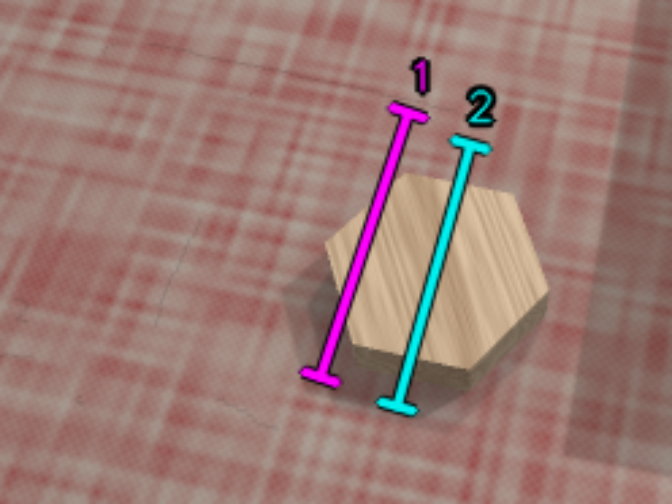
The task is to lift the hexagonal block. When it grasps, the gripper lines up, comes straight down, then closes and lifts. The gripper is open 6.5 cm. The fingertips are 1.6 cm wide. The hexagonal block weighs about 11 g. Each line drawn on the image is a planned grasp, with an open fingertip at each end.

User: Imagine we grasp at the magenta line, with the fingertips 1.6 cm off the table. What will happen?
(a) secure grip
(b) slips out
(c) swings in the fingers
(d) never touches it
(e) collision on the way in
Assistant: d
